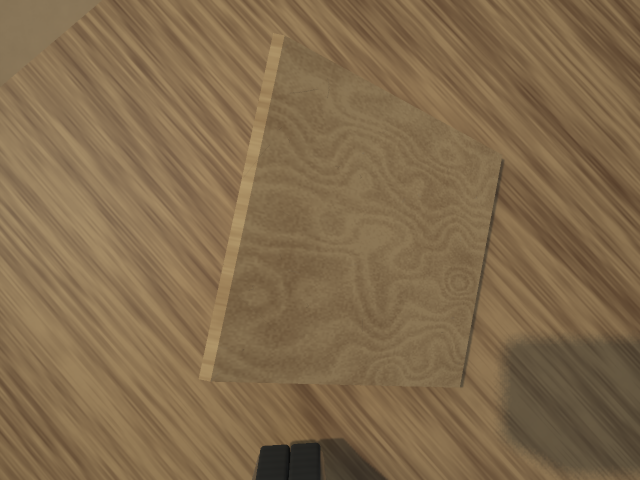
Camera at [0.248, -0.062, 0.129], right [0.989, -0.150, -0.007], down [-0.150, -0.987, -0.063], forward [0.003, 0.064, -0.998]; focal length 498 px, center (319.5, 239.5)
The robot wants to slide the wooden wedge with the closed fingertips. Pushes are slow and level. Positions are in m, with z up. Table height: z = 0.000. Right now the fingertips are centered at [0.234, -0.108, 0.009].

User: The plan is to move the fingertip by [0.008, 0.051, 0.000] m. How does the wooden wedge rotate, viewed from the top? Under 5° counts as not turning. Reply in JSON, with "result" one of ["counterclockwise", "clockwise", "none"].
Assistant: {"result": "clockwise"}

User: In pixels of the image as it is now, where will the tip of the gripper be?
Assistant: [293, 251]

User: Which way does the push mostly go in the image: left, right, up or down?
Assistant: up

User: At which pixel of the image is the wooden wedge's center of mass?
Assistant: [343, 237]
